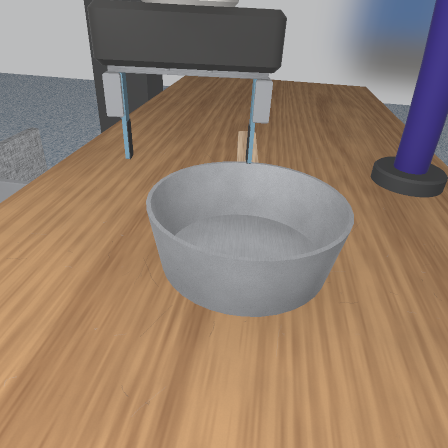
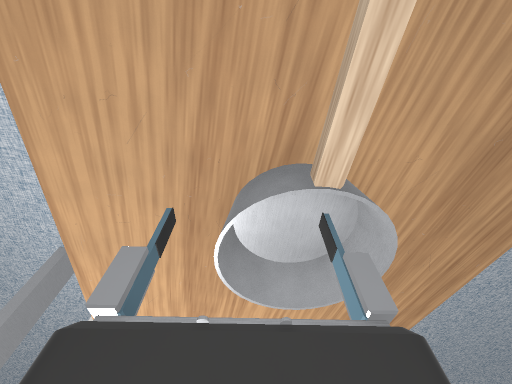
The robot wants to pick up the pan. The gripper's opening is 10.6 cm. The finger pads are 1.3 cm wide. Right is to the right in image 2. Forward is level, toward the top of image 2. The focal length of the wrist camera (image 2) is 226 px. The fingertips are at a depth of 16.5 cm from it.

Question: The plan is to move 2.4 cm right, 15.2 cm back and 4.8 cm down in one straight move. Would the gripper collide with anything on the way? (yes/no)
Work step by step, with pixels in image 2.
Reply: Path of the gripper's tip: (248, 216) to (270, 282)
Height above the table: 6.7 cm to 1.8 cm
After 12.8 cm, a finger hits the pan at (315, 279).
Answer: yes

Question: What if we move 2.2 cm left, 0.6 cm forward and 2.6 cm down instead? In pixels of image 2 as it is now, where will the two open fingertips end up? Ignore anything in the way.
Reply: (154, 187) and (286, 192)

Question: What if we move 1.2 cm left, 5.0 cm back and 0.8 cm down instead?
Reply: (175, 252) and (295, 256)

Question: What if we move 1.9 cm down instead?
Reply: (181, 198) and (314, 203)

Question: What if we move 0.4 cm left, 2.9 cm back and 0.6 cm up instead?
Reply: (174, 248) and (310, 252)

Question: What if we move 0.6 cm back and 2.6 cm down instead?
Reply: (185, 199) and (311, 203)

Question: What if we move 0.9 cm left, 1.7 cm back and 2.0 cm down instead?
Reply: (174, 215) and (300, 219)

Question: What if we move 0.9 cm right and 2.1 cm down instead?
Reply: (193, 197) and (325, 202)
